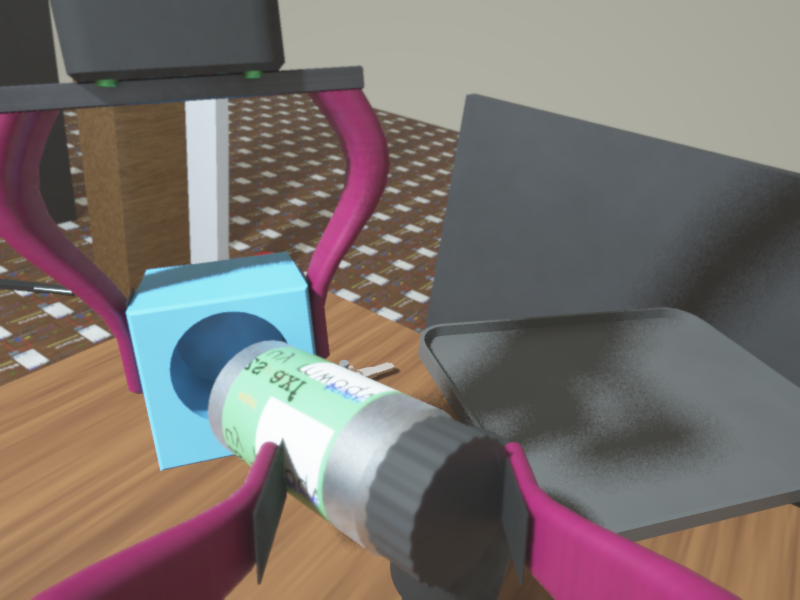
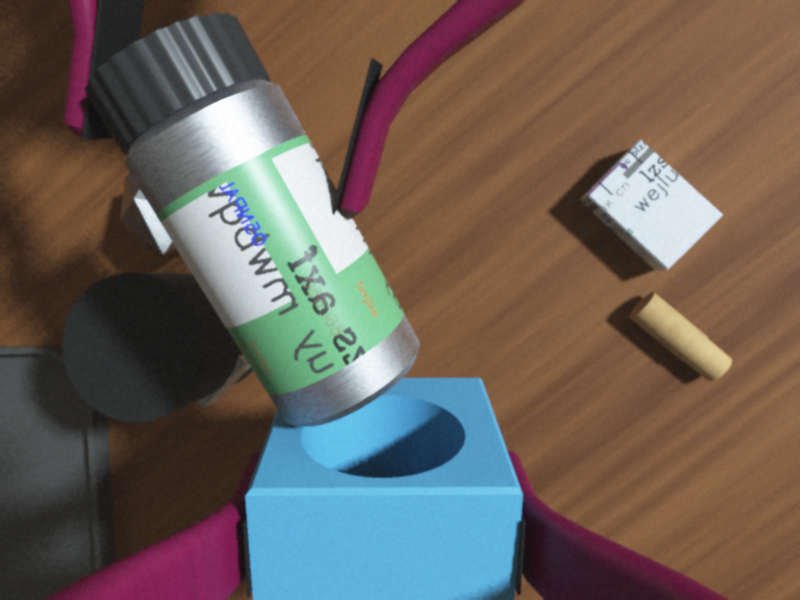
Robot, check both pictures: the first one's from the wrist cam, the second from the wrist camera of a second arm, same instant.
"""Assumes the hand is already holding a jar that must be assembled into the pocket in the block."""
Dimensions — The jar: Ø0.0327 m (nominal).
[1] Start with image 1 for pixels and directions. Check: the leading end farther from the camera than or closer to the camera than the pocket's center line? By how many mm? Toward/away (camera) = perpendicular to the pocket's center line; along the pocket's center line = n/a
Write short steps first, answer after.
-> Image 1: leading end at (258,395), pocket at (232,368)
Image 2: leading end at (355,385), pocket at (383,431)
Let g be the gap along the axis, d the offset away from image 1's camera, and s the offset to the right in image 1
s ≈ 6.1 mm
In image 1 it looks 8.2 mm out along the axis: 0.36 g + 0.93 d - 0.04 s = 8.2
In image 2 it looks 9.7 mm out along the axis: 0.87 g + 0.49 d + 0.02 s = 9.7
Solving: g = 7.5 mm, d = 6.2 mm
So: 6.2 mm farther
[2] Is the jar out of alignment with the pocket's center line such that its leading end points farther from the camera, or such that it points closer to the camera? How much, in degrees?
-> 2 deg closer
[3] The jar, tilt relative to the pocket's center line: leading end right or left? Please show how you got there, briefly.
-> Leading end at (258,395)
50 mm back along its center line: (381,464)
If it were straight, that would be at (275,494)
The difference has a component of 112.6 px right
At about 4.73 px/mm, that's 112.6 / 4.73 = 23.8 mm
Its back end leans asin(23.8 / 50) = 28° that way, so its leading end points left
So: Left
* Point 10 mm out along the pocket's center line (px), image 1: (233,381)
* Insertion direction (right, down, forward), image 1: [-0.28, -0.25, 0.93]
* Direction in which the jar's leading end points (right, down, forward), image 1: [-0.70, -0.20, 0.68]
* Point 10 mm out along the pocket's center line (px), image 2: (383,387)
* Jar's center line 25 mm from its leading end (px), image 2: (296,283)
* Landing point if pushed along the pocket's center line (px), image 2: (356,416)
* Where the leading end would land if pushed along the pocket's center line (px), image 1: (257,385)
